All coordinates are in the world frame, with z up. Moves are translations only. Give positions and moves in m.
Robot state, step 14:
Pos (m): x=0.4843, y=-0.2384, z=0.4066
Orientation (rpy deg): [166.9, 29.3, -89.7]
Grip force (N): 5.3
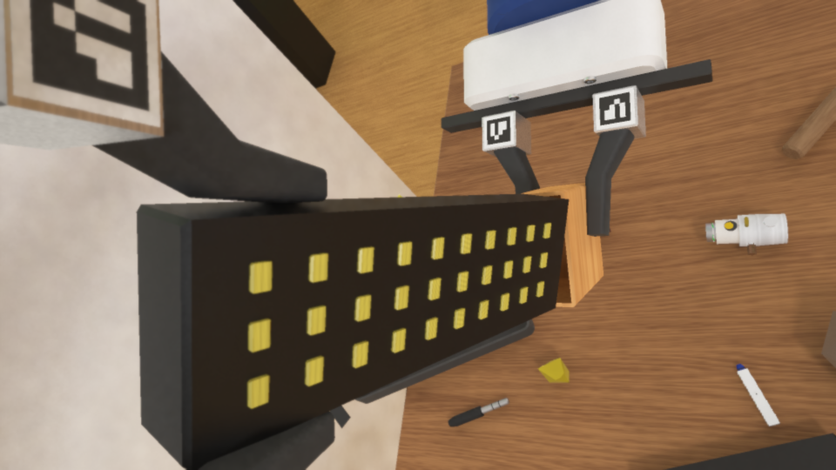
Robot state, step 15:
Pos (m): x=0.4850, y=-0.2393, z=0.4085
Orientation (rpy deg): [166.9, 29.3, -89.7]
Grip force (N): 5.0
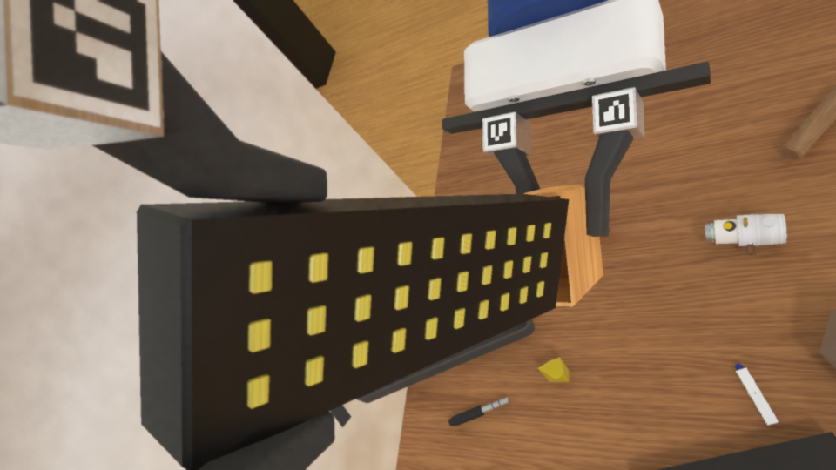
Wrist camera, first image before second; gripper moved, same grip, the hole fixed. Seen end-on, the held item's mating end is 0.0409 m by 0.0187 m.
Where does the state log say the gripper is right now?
x=0.4850, y=-0.2393, z=0.4085
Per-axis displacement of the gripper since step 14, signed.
x=0.0007, y=-0.0009, z=0.0019
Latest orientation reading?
[166.9, 29.3, -89.7]
